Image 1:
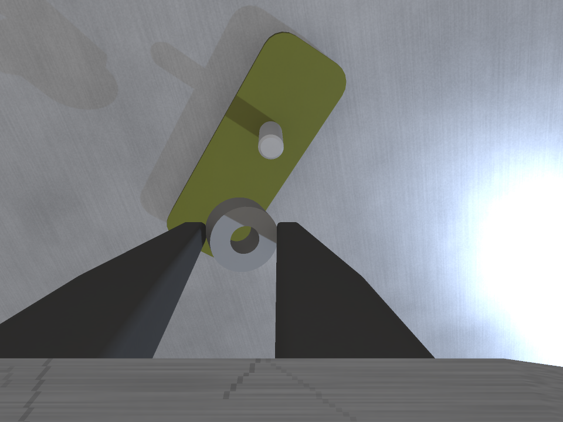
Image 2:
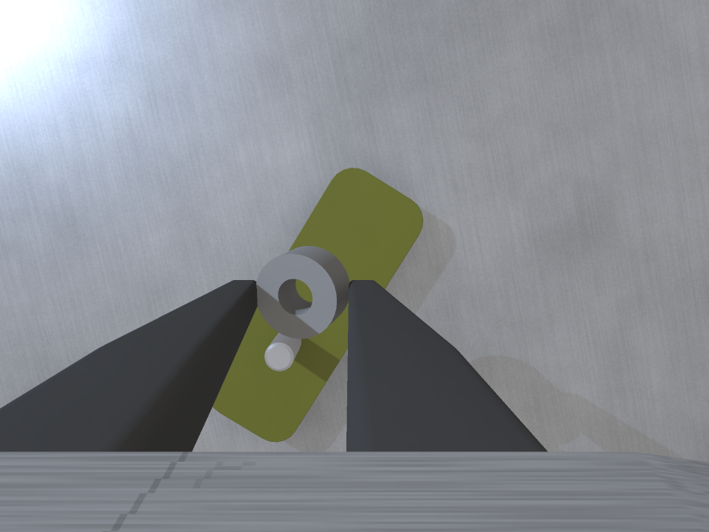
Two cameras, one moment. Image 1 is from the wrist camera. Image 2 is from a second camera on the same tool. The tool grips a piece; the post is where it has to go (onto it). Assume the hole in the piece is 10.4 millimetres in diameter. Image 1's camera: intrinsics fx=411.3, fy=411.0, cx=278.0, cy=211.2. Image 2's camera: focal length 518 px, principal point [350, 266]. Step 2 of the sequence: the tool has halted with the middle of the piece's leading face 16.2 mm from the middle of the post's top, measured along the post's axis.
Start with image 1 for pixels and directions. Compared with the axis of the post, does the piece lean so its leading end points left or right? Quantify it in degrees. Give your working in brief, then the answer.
Leading end at [237, 228]
10 mm back along its center line: [243, 237]
If it were straight, that would be at [235, 241]
The difference has a component of 7.4 px right
At about 2.83 px/mm, that's 7.4 / 2.83 = 2.6 mm
Its rear end leans asin(2.6 / 10) = 15° that way, so its leading end points left
Answer: Left, 15 deg

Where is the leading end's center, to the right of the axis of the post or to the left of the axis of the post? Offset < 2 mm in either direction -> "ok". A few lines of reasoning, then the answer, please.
Leading end at [237, 228], post at [270, 147]
Gap along the axis ≈ 16.2 mm
Pushed straight on, it lands at [240, 209]
Its miss has a component of 25.1 px left
Scale that way ≈ 2.51 px/mm
Offset = 25.1 / 2.51 = 10.0 mm
Answer: Left

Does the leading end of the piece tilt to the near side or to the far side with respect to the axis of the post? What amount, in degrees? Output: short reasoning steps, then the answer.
Leading end at [237, 228]
10 mm back along its center line: [243, 237]
If it were straight, that would be at [235, 241]
The difference has a component of 3.8 px to the near side
At about 2.46 px/mm, that's 3.8 / 2.46 = 1.5 mm
Its rear end leans asin(1.5 / 10) = 9° that way, so its leading end points to the far side
Answer: Far side, 9 deg

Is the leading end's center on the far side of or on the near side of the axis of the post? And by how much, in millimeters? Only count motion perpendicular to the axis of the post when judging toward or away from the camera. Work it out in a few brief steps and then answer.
Image 1: leading end at [237, 228], post at [270, 147]
Image 2: leading end at [311, 285], post at [278, 357]
Let g be the gap along the axis, d the offset away from image 1's camera, and s the offset to the right in image 1
s ≈ -10.0 mm
In image 1 it looks 29.8 mm out along the axis: 0.29 g + 0.95 d + 0.1 s = 29.8
In image 2 it looks -22.9 mm out along the axis: 0.3 g - 0.86 d + 0.4 s = -22.9
Solving: g = 16.0 mm, d = 27.5 mm
Answer: Far side, 27.5 mm
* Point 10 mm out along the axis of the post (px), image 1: [271, 155]
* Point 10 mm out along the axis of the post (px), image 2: [273, 366]
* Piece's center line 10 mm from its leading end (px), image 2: [298, 294]
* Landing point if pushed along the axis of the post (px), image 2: [316, 279]

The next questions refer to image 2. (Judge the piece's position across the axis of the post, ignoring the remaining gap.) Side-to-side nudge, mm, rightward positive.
-12.8 mm

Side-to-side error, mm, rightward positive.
12.8 mm
